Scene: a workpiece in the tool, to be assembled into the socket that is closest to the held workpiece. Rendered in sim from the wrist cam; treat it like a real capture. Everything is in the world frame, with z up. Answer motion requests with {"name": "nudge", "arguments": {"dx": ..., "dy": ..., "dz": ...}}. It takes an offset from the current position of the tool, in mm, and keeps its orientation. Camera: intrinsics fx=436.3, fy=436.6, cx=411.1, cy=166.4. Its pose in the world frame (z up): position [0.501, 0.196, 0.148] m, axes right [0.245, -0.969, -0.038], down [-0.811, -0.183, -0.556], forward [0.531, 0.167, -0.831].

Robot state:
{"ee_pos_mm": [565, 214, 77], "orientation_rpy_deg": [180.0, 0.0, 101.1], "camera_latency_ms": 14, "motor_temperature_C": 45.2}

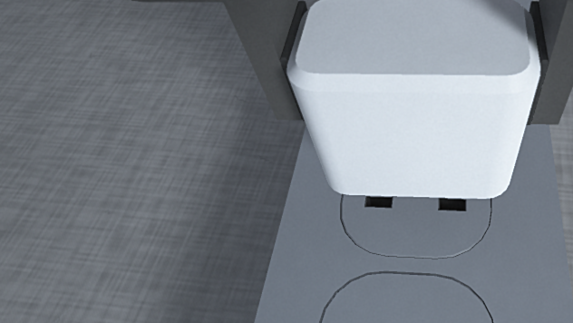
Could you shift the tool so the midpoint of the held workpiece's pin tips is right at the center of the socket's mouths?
{"name": "nudge", "arguments": {"dx": 0, "dy": 2, "dz": -6}}
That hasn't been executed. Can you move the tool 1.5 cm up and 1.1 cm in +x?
{"name": "nudge", "arguments": {"dx": 11, "dy": 0, "dz": 15}}
